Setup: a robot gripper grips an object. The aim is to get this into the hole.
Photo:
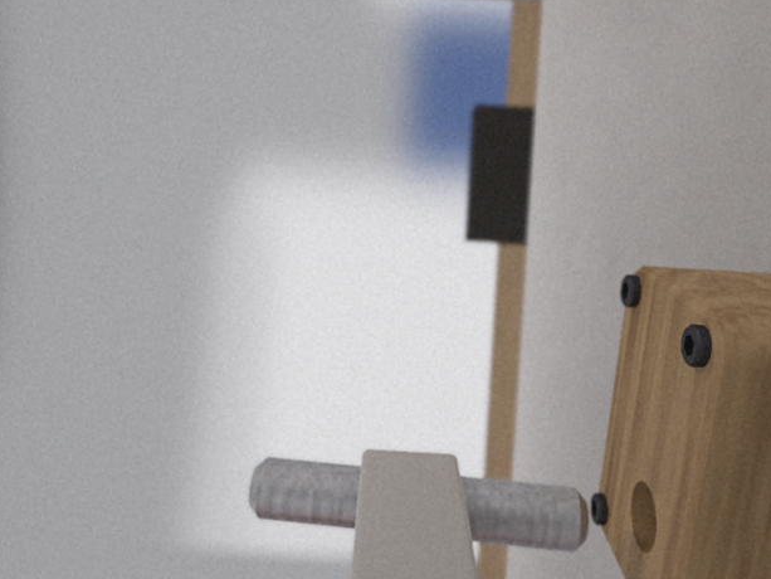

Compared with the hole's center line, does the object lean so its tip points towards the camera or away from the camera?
towards
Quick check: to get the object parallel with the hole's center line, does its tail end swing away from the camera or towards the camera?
towards
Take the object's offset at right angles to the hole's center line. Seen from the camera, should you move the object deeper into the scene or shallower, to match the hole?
Deeper
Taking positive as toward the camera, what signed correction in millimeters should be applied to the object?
-3 mm
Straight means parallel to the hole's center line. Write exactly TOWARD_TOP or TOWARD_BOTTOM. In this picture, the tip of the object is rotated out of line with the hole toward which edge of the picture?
TOWARD_BOTTOM
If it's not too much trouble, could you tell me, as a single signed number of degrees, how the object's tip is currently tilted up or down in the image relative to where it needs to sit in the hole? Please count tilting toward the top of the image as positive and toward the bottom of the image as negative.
-3°
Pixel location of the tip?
(583, 520)
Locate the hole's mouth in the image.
(643, 516)
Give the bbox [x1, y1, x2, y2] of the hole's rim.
[630, 481, 656, 553]
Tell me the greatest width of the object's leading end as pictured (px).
43
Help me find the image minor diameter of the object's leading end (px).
10
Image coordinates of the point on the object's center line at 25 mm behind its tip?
(445, 506)
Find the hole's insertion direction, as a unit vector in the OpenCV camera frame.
[1.00, 0.06, 0.00]
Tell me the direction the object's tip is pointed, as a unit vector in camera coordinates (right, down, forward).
[0.99, 0.08, -0.06]
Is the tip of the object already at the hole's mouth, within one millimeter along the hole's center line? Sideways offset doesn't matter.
no
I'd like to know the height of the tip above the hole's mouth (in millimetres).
12
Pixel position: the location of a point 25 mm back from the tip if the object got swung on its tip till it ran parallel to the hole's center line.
(445, 512)
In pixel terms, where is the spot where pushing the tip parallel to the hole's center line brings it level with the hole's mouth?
(649, 524)
